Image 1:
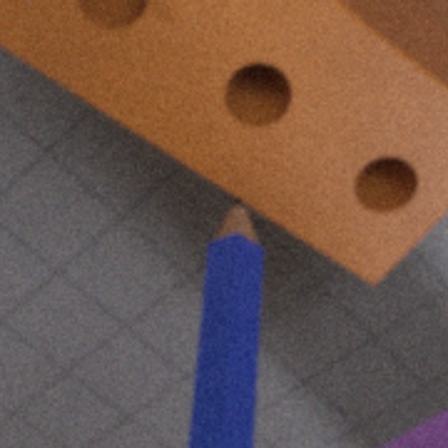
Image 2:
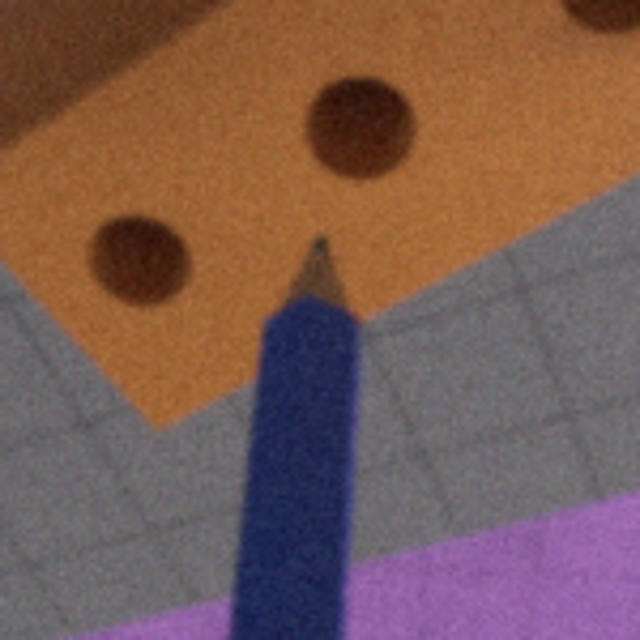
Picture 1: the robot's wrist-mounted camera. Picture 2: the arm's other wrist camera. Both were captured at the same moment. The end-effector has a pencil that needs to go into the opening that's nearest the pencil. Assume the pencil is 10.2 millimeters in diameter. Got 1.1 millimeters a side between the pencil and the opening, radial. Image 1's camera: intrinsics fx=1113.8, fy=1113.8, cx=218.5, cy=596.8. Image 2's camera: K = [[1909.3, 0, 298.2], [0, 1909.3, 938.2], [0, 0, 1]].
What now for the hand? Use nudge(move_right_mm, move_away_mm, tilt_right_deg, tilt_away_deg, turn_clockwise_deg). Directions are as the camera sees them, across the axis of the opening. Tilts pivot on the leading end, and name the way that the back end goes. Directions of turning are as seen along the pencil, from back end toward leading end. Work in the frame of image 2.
nudge(2.9, 4.2, -1, 2, 0)
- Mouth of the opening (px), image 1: (258, 96)
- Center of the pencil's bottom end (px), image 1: (239, 199)
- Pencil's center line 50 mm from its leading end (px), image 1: (223, 402)
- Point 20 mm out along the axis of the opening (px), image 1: (258, 157)
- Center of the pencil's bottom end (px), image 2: (321, 238)
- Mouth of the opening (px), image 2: (360, 129)
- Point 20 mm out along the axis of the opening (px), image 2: (350, 241)
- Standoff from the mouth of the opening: 26.1 mm
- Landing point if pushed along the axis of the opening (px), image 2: (336, 90)
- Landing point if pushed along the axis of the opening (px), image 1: (239, 116)
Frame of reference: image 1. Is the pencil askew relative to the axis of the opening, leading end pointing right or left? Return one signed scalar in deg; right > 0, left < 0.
2
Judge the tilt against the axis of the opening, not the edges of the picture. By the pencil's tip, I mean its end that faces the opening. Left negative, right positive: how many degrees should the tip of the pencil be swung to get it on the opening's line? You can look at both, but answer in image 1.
-2°
